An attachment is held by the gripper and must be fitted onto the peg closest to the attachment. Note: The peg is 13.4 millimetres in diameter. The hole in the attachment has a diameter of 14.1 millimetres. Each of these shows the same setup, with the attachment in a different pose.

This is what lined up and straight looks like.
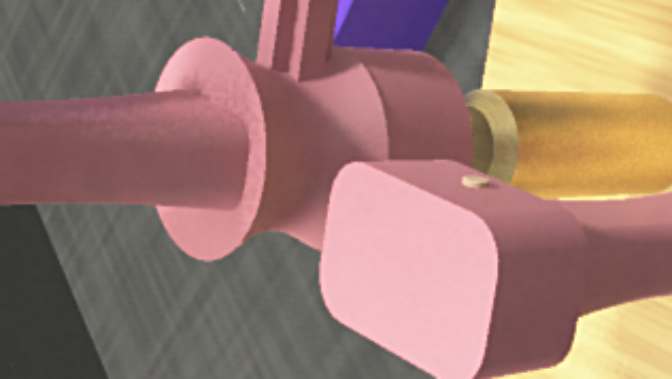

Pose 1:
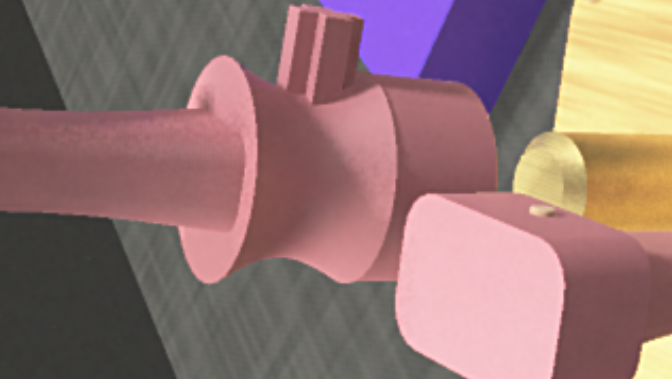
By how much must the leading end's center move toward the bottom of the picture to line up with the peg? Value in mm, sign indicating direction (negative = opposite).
1
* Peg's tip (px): (537, 186)
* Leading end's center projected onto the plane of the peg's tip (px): (569, 180)

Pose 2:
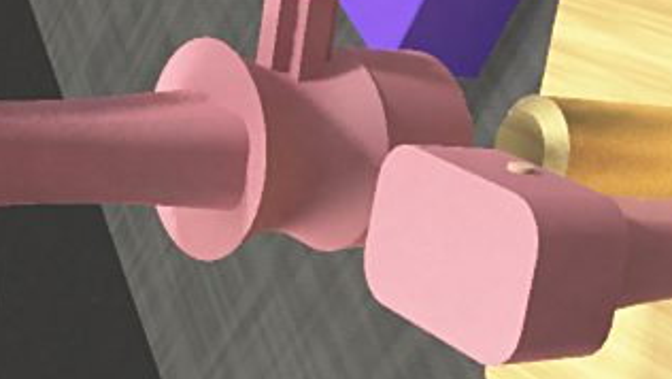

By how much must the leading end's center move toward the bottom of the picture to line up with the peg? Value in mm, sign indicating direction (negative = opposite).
0
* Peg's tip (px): (519, 149)
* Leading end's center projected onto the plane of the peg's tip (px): (501, 151)

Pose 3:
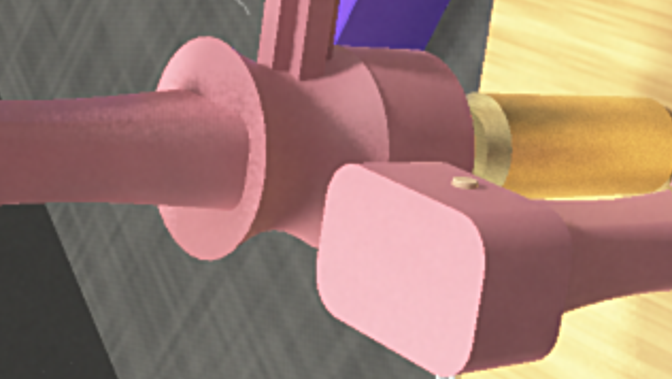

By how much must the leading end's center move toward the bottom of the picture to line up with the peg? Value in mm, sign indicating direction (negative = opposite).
0
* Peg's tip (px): (462, 147)
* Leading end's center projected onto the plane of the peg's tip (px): (490, 145)

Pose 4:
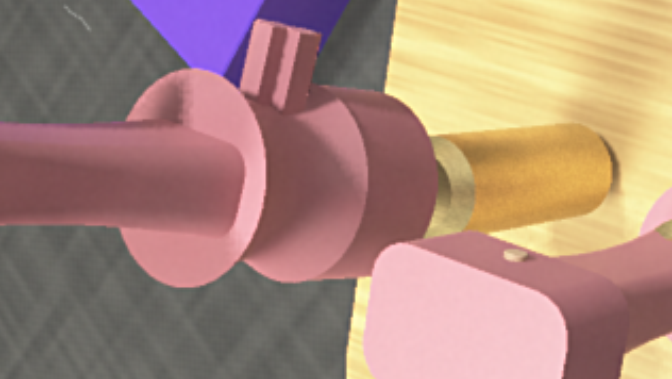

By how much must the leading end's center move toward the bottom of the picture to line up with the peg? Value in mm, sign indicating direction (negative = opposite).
2
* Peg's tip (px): (421, 190)
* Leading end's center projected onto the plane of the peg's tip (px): (425, 176)

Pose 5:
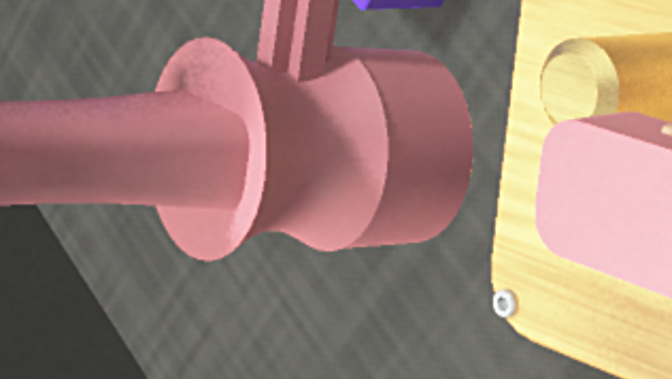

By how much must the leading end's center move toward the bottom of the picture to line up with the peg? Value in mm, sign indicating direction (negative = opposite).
-4
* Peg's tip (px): (568, 90)
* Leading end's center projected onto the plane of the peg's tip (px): (574, 123)

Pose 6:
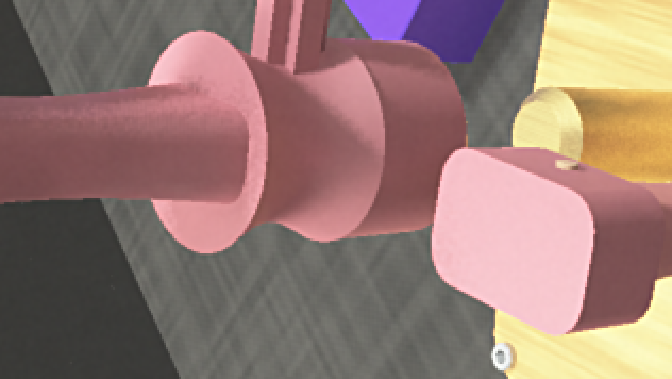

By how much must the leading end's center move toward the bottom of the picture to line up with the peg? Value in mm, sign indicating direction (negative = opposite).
0
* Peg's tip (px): (536, 137)
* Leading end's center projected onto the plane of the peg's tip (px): (573, 135)
